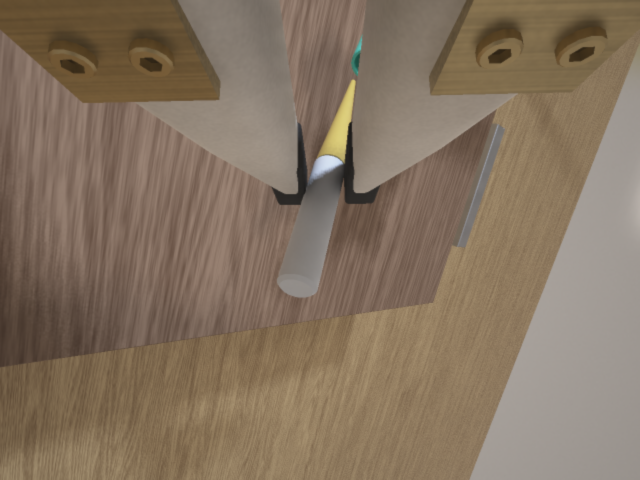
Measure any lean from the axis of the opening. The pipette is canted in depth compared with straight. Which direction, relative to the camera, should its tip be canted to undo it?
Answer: Toward the camera

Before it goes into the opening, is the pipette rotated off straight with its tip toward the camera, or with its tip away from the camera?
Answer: It's rotated with its tip away from the camera.

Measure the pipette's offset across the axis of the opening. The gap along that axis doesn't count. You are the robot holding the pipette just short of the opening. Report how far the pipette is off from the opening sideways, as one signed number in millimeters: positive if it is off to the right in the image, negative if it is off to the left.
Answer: -3 mm

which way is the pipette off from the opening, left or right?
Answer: left

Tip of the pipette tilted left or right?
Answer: Left

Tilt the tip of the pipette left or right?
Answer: Right

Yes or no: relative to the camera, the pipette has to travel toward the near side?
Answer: No
